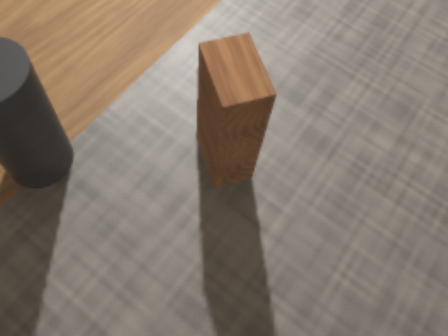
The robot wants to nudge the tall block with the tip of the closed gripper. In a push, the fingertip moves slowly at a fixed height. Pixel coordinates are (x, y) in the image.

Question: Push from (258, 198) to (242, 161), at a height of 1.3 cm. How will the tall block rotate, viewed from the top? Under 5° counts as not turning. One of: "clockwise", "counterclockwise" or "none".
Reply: counterclockwise

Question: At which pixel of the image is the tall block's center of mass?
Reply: (229, 119)
